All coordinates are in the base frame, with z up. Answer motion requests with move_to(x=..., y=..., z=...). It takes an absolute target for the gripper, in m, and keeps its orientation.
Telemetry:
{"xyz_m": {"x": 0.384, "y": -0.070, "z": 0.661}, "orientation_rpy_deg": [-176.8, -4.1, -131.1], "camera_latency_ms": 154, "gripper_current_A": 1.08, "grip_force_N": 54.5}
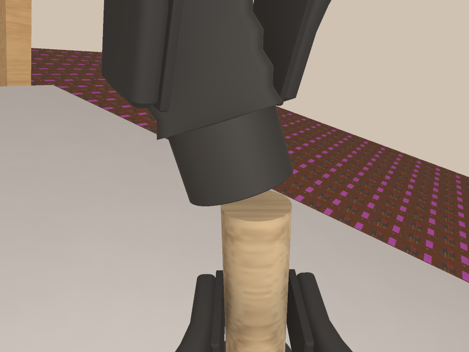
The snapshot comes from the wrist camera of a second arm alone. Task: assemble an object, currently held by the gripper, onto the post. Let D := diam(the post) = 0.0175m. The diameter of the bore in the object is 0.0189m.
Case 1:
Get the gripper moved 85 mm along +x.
move_to(x=0.469, y=-0.070, z=0.661)
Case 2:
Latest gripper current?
1.08 A
